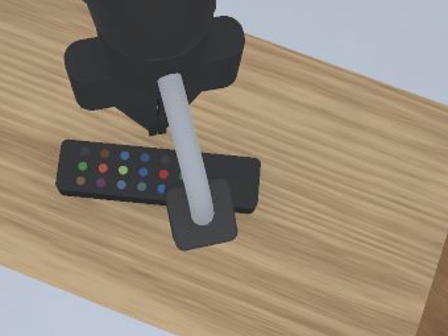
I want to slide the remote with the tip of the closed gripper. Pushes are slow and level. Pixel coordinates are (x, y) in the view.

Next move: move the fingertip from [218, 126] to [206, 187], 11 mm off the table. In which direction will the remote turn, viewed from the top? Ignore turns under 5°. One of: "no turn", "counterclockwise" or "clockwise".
clockwise
